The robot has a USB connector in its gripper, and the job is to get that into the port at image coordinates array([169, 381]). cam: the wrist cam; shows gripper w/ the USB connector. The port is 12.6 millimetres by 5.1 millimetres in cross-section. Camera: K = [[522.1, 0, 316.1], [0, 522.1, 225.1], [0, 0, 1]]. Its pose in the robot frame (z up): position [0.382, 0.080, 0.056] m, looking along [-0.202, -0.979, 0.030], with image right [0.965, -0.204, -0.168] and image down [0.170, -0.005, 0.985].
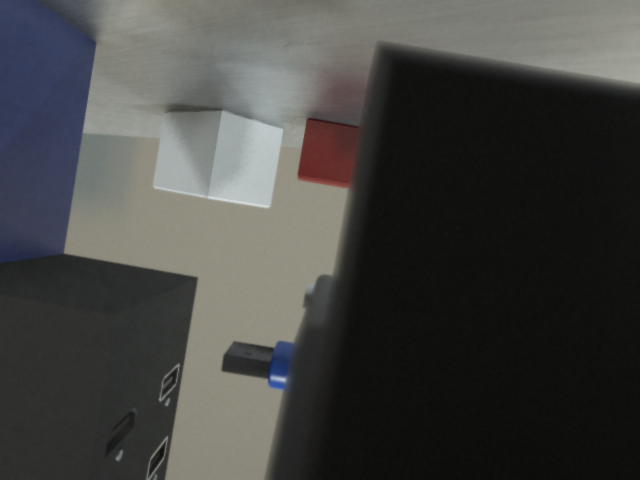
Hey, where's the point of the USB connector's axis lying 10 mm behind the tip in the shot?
(265, 361)
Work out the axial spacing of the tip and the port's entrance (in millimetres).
13.8
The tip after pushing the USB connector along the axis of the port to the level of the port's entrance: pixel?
(175, 346)
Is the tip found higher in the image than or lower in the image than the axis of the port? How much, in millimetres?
8.9 mm higher
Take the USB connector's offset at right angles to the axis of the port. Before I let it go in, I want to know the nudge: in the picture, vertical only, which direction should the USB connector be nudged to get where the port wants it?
Down
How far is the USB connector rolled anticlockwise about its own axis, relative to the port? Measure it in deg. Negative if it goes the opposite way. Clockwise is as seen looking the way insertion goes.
+2
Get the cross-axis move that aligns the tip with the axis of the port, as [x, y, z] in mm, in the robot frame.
[0.0, -0.1, 9.5]
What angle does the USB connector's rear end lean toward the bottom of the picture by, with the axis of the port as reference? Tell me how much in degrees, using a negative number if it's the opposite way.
-1
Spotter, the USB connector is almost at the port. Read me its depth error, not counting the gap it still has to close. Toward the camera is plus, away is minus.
+3.2 mm
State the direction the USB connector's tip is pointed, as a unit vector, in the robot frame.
[-0.99, 0.16, 0.02]
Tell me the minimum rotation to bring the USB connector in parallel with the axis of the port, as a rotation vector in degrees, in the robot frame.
[0, -1, 0]
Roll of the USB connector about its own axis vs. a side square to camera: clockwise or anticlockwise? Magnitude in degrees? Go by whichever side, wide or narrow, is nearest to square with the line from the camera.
19° anticlockwise
